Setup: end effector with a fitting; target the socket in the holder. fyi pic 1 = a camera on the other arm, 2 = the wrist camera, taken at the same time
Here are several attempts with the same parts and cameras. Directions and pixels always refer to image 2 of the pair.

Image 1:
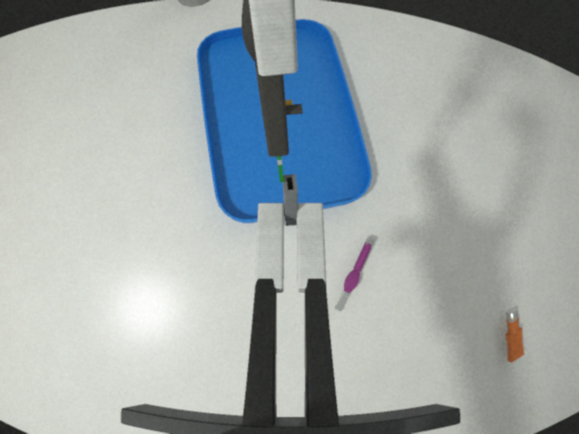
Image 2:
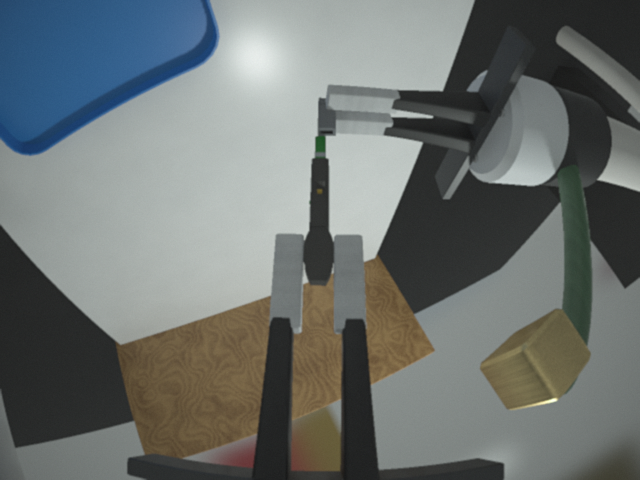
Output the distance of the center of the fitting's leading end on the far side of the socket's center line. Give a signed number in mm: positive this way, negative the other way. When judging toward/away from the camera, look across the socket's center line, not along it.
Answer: 3
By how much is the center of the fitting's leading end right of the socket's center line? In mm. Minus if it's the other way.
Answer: -3
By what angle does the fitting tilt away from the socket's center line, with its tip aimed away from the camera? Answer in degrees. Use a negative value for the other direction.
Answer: -2.2
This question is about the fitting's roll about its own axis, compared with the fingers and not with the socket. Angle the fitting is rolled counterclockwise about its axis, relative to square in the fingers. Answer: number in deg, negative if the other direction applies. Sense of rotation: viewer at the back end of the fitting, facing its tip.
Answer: 0.0
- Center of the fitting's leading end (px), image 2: [320, 136]
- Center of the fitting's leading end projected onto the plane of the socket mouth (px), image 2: [320, 136]
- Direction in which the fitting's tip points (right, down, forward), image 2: [0.01, -0.88, 0.48]
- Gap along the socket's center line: 0 mm

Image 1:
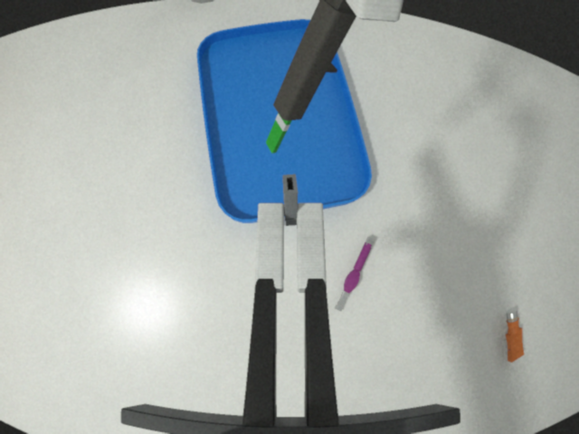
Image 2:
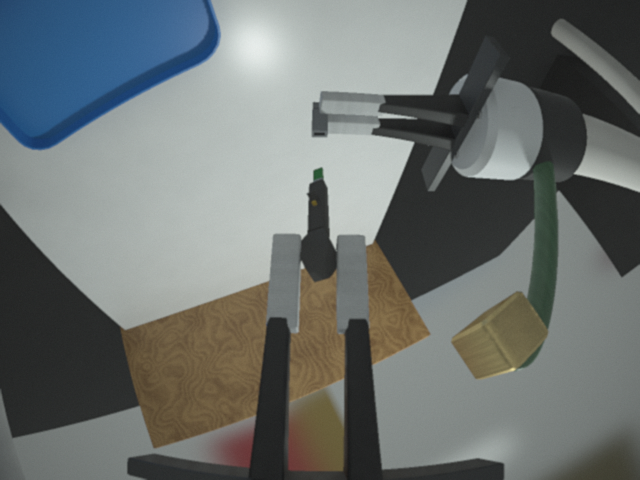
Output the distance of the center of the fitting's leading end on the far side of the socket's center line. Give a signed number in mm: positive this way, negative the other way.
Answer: 6
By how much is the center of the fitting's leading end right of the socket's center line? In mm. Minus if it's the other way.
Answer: 0
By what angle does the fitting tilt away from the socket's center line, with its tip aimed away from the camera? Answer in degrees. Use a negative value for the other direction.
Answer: 20.5
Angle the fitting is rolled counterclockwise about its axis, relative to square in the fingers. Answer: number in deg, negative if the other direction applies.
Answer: 23.6
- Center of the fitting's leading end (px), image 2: [318, 169]
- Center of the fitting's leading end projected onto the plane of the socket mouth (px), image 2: [318, 142]
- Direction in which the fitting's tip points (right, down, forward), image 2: [-0.01, -0.66, 0.75]
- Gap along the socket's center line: 18 mm

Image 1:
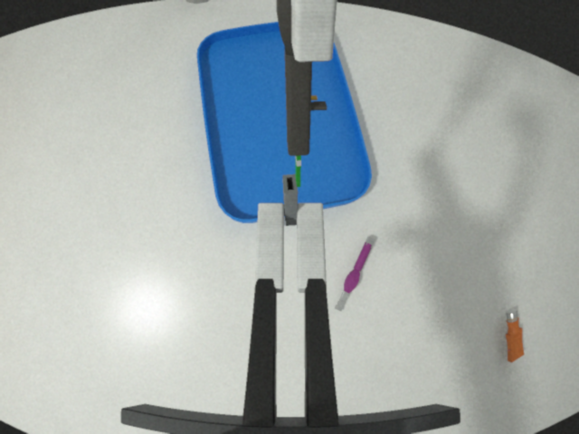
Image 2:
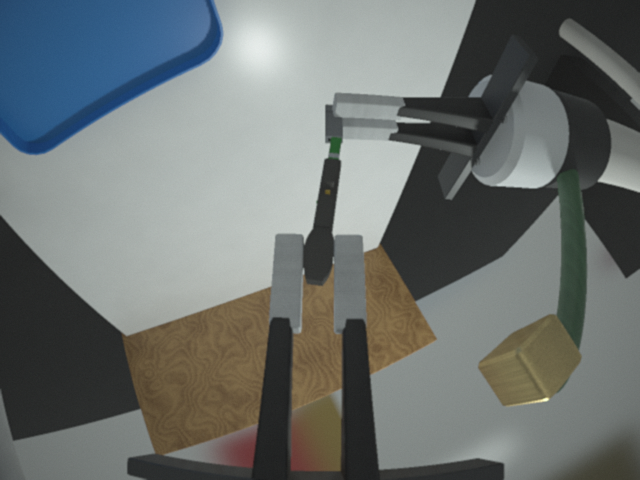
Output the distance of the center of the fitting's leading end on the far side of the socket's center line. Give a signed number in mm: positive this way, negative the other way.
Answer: -3
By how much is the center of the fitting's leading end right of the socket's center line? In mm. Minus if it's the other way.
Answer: 1
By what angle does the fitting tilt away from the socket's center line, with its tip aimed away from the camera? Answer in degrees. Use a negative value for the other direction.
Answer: 0.6
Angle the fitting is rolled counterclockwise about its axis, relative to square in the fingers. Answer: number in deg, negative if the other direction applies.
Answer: 0.0
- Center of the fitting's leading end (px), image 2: [336, 138]
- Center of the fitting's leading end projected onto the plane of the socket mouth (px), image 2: [336, 135]
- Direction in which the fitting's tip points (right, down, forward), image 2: [0.13, -0.87, 0.48]
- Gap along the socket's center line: 1 mm

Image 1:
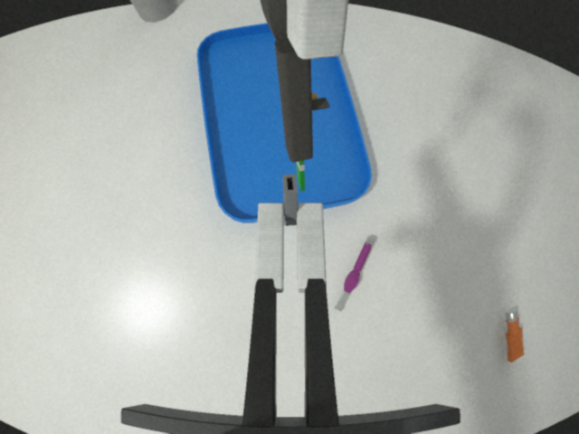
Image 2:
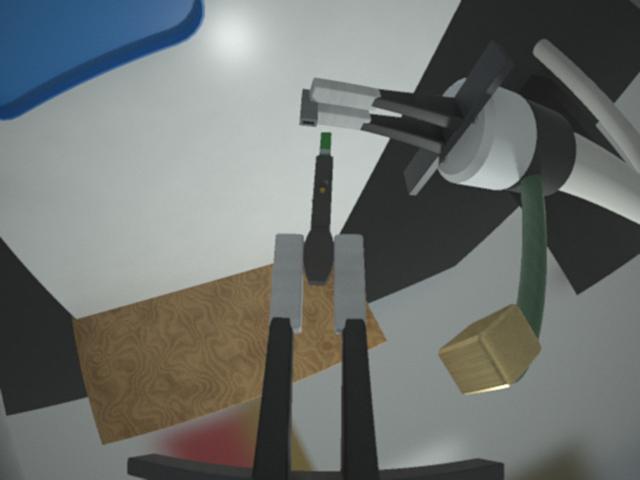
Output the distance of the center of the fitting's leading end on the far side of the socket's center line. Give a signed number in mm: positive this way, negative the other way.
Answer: -2
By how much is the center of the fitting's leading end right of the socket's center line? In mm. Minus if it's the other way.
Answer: 8
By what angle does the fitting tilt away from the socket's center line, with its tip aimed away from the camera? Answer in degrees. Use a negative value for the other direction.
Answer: -2.8
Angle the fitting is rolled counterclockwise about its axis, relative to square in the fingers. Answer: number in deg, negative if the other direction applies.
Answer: 0.1
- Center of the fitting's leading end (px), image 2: [326, 132]
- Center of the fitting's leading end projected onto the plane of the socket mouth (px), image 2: [326, 120]
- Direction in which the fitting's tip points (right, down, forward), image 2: [0.05, -0.90, 0.43]
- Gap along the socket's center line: 9 mm
